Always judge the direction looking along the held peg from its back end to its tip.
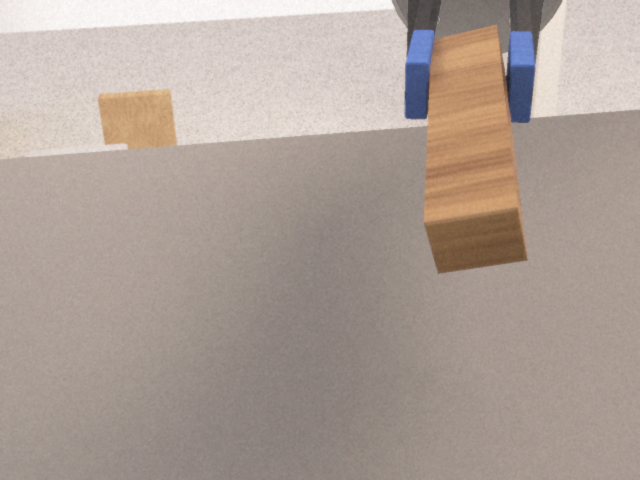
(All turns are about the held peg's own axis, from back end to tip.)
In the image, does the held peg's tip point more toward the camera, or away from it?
toward
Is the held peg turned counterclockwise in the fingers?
no
